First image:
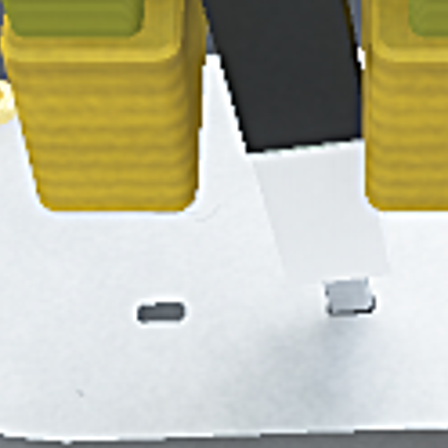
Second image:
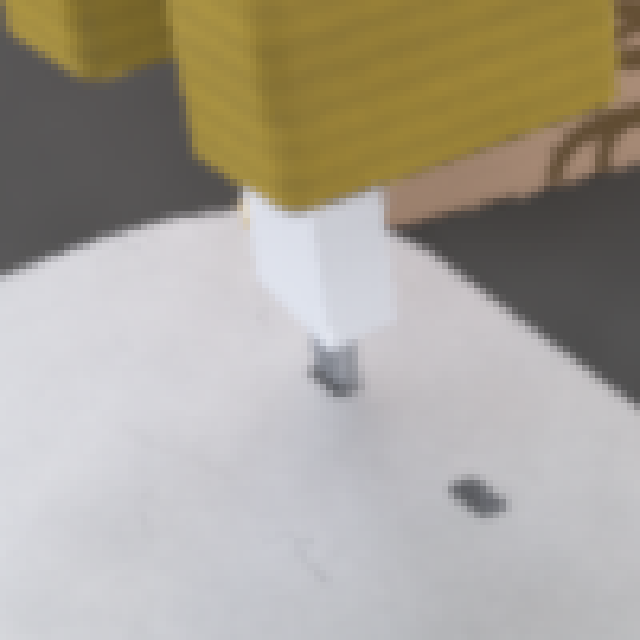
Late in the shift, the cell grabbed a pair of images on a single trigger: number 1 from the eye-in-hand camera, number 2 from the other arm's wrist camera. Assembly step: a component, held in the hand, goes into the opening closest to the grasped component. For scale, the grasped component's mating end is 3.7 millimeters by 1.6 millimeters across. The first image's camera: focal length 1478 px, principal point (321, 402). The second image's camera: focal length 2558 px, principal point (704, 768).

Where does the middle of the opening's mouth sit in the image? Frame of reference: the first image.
(351, 304)
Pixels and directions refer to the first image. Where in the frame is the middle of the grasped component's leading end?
(350, 303)
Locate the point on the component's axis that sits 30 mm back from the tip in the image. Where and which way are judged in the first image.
(283, 29)
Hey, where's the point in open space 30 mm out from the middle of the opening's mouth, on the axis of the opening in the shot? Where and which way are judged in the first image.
(327, 39)
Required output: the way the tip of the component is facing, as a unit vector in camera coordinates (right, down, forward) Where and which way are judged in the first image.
[0.17, 0.59, 0.79]
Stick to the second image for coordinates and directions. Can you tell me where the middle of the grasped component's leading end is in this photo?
(337, 372)
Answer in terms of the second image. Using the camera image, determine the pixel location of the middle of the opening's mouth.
(335, 378)
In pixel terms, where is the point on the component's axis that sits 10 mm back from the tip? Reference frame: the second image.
(318, 245)
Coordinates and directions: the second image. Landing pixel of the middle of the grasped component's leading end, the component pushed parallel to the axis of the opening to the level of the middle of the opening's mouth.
(338, 377)
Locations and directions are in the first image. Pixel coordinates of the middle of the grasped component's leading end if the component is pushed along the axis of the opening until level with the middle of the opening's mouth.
(351, 306)
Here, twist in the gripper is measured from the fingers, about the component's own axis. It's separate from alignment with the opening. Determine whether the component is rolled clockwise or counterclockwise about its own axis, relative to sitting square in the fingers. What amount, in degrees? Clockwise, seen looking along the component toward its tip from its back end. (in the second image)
0°
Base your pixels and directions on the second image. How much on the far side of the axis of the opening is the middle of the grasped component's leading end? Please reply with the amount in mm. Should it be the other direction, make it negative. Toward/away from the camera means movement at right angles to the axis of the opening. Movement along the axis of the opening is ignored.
0
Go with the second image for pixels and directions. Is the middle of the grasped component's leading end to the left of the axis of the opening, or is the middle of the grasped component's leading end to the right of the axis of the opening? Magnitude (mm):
0 mm
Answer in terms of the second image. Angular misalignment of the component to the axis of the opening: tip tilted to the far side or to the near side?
far side
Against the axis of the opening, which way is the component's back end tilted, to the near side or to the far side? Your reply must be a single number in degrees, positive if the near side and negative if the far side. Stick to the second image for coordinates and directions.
6
